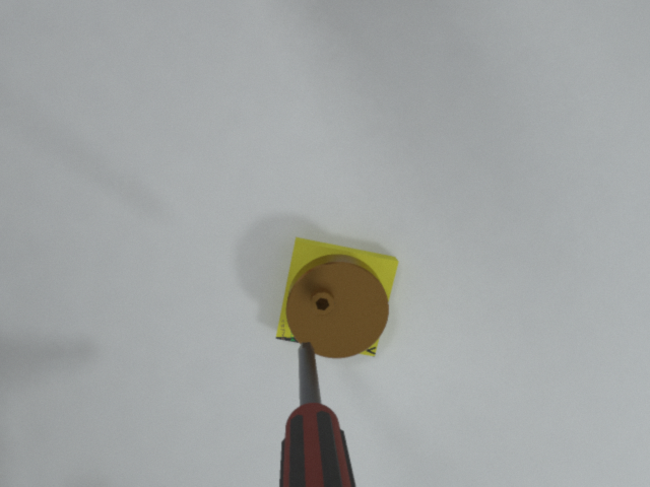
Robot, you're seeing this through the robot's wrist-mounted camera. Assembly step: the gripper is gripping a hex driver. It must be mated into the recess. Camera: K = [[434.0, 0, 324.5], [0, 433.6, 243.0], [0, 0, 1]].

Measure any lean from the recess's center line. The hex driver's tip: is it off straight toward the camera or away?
Away, by 7°.

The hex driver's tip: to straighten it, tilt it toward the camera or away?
Toward, by 7°.

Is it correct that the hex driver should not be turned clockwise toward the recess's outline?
No

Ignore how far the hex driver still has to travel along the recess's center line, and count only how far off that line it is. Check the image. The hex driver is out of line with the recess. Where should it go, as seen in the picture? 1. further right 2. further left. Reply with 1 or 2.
1

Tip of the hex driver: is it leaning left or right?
Left.

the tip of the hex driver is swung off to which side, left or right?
left

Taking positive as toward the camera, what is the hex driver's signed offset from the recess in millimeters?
-11 mm
